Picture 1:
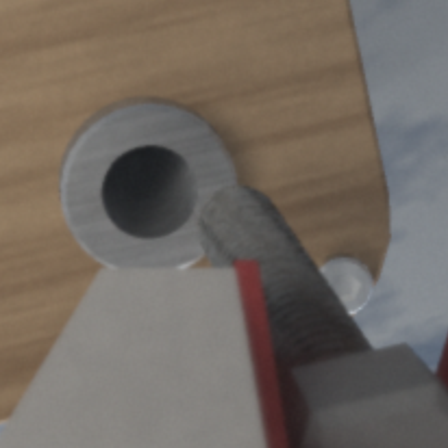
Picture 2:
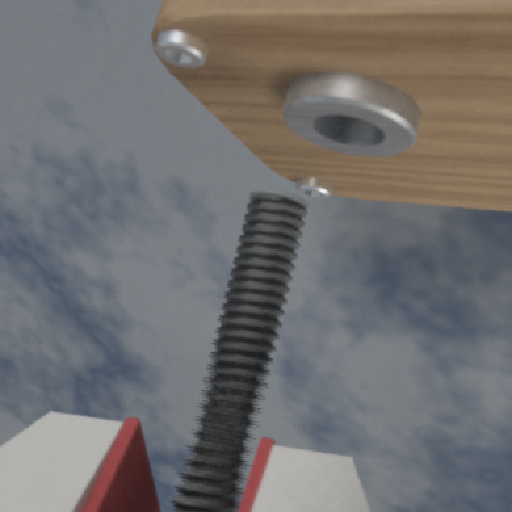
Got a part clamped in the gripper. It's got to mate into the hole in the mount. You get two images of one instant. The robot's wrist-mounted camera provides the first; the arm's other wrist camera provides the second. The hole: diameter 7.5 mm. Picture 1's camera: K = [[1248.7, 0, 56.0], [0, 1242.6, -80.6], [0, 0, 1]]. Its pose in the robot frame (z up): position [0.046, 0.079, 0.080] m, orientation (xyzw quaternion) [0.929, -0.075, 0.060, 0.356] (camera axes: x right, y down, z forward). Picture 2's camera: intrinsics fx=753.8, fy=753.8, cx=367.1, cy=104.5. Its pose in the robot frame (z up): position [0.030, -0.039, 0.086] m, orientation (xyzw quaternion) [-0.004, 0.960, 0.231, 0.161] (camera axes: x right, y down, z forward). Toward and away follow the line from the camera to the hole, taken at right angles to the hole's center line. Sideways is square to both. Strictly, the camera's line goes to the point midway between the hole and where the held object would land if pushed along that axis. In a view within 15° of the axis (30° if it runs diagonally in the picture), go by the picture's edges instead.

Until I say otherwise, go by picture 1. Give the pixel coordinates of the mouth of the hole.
(149, 192)

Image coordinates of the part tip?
(236, 223)

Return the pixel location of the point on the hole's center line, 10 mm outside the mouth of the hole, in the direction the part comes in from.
(166, 235)

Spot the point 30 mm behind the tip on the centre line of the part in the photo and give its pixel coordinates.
(355, 430)

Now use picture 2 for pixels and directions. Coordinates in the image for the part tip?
(280, 198)

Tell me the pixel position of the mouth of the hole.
(348, 131)

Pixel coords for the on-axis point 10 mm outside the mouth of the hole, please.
(328, 226)

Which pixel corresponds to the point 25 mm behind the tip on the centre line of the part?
(212, 480)

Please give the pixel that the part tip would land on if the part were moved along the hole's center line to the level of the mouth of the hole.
(297, 124)

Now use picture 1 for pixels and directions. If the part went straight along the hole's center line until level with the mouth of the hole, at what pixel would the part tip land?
(217, 189)
